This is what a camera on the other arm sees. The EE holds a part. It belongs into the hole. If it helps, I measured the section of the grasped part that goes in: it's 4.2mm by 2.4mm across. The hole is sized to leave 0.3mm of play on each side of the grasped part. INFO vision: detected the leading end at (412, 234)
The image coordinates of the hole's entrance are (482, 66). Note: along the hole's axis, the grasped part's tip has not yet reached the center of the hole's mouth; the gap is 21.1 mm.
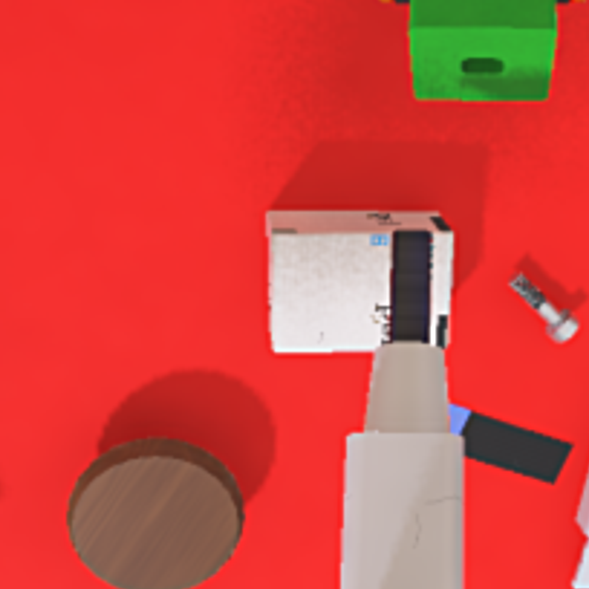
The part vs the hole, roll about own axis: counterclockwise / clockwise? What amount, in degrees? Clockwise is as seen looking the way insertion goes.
Unclear from this view: somewhere between 7° clockwise and 24° counterclockwise. I'd look again from closer, or from another side.
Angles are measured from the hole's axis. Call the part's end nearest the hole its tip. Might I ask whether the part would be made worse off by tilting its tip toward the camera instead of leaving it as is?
No
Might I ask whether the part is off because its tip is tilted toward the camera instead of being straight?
No
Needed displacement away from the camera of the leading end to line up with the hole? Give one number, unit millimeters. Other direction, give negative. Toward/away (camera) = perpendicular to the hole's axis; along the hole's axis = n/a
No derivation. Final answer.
1.5
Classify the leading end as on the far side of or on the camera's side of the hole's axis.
Camera's side
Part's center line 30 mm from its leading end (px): (405, 518)
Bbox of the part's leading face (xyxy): [391, 229, 432, 240]
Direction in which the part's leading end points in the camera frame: [0.00, -0.95, 0.31]
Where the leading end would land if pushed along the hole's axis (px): (415, 57)
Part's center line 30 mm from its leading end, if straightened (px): (406, 521)
